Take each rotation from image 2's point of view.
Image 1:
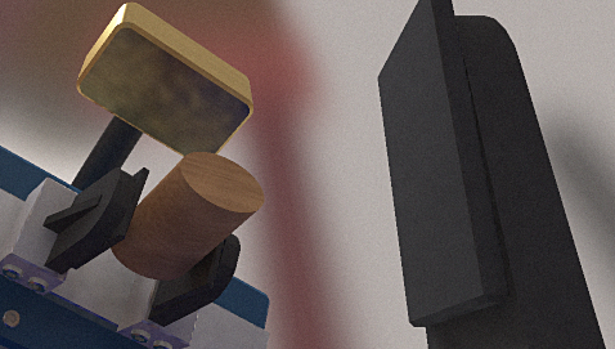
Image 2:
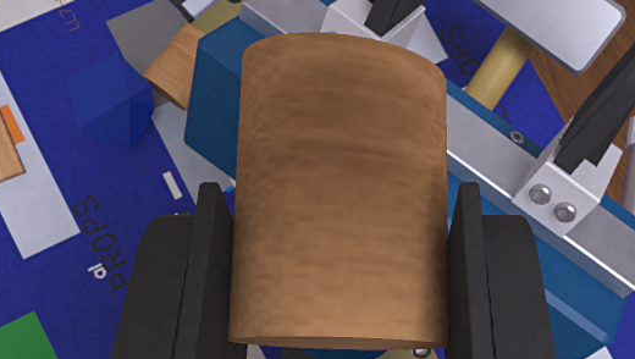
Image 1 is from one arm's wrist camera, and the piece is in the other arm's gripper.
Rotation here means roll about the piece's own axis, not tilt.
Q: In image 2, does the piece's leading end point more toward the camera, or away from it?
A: away
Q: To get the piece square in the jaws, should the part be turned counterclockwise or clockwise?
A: counterclockwise
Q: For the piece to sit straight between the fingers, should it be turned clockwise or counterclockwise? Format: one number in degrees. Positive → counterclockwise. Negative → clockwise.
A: 19
